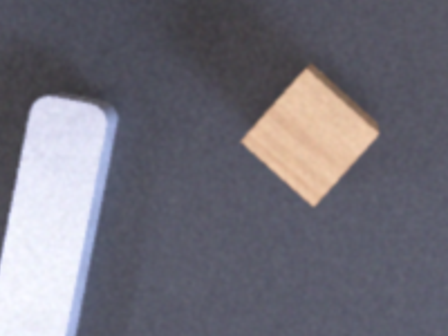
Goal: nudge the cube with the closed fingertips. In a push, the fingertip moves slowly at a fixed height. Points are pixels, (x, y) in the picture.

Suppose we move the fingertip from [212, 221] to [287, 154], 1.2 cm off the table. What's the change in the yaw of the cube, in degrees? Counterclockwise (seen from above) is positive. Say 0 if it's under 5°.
0
